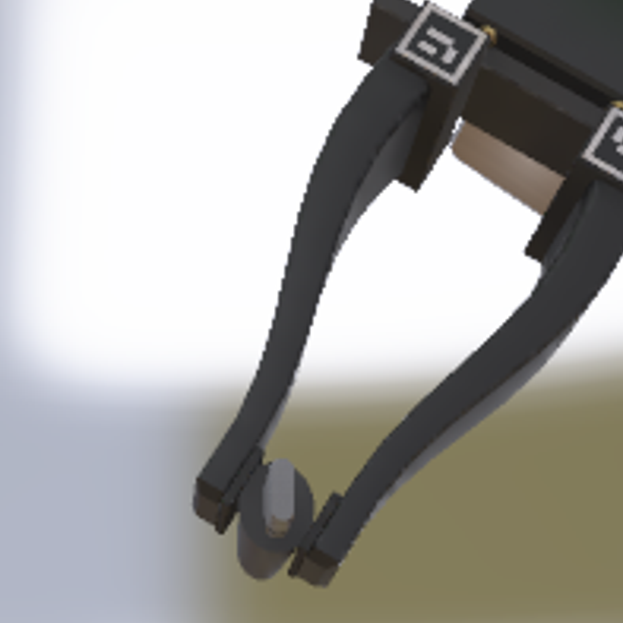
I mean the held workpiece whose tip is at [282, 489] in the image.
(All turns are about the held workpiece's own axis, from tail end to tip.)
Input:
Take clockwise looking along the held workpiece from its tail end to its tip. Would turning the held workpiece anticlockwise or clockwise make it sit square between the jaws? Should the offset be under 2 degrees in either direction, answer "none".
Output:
Anticlockwise
